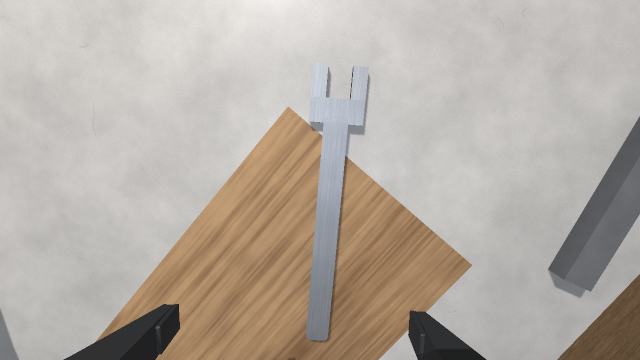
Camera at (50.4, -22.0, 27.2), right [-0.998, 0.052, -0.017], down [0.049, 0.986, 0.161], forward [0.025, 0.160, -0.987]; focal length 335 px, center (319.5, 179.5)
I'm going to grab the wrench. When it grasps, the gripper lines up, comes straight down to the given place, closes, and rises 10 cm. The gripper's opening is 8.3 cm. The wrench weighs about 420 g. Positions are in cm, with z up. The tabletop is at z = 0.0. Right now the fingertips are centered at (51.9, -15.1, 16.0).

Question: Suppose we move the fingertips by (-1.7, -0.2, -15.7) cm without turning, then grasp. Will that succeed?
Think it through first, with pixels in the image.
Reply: Open fingertips: (281, 205) and (382, 208)
Their height above the table: 0.3 cm
Way in: clear.
The fingers overlap it by 0.8 cm from their tips.
Width at the pads: 1.9 cm
Once gripped, the pads press on it head-on.
Weight: about 420 g
Center of mass: (329, 197), 0.9 cm horizontally from the middle of where it's gripped
The pads can hold that.
Answer: Yes.

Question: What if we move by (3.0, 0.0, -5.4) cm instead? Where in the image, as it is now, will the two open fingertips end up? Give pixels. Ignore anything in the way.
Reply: (167, 260) and (325, 264)

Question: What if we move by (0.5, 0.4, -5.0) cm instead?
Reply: (213, 269) and (376, 273)

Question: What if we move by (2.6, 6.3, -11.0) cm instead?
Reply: (220, 312) and (335, 315)

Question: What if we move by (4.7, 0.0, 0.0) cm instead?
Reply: (52, 321) and (278, 327)

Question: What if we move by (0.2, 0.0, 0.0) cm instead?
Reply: (175, 316) and (404, 322)

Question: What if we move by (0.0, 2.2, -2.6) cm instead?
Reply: (210, 329) and (395, 334)

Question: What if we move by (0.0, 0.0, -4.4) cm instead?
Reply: (218, 265) and (386, 270)

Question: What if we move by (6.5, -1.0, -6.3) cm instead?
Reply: (109, 240) and (260, 243)
